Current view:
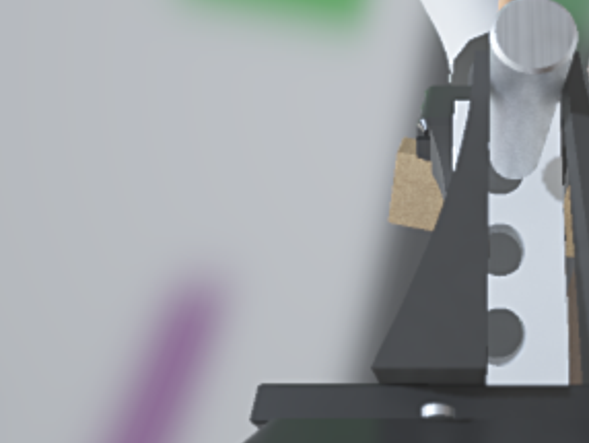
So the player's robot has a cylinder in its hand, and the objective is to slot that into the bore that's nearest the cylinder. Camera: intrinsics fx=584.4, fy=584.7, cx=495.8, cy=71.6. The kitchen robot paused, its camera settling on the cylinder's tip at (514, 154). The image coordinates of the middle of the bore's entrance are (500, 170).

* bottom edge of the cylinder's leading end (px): (515, 177)
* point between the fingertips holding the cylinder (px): (525, 60)
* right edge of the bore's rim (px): (524, 170)
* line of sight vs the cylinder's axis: 15°
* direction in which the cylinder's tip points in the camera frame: [-0.01, 0.39, 0.92]
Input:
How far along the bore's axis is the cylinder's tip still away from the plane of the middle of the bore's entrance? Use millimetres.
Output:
Hard to tell when looking along the axis: roughly 0 to 25 mm. A side view would help.
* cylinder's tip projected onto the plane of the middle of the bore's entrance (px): (513, 162)
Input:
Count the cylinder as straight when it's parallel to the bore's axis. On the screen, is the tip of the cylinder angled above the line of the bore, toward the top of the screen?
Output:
No
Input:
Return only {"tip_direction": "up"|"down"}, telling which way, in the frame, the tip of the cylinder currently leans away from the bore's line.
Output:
{"tip_direction": "down"}
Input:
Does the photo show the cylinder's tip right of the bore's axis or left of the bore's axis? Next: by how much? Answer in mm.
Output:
right, 5 mm
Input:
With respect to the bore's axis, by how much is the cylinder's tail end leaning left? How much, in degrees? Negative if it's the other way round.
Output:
0
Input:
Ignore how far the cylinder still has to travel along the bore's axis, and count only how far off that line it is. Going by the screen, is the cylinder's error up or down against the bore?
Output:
The error is up on the screen.
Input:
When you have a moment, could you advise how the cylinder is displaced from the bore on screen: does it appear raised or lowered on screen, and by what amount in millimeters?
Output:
Raised, 3 mm
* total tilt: 2°
